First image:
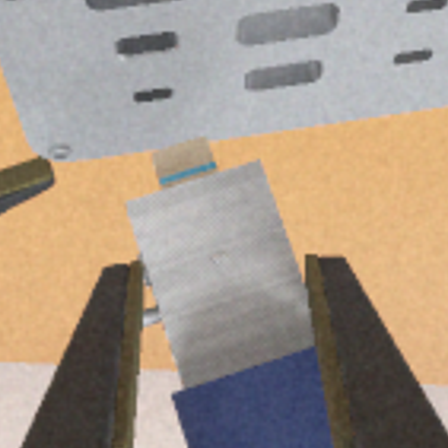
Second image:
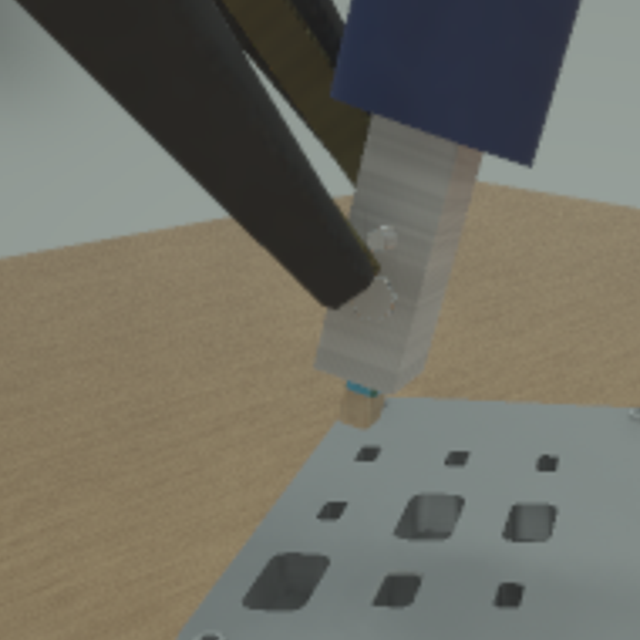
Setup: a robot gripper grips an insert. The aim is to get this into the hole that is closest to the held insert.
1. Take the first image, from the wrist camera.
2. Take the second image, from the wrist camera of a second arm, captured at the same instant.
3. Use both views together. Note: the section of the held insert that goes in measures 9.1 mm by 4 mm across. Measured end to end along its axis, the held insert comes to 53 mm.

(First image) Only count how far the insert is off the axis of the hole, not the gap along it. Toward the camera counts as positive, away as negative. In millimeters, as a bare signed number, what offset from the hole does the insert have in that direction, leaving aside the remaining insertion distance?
4.2

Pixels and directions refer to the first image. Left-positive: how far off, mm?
-2.4 mm

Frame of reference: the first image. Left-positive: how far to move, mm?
2.4 mm

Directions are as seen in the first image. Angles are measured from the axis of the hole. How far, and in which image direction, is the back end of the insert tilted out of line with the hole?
9° to the right

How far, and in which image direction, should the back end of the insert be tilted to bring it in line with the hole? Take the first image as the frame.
9° to the left

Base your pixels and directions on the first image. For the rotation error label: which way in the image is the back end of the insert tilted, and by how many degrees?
Right, 9°

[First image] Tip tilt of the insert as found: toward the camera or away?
As found, the tip is tilted 17° toward the camera.
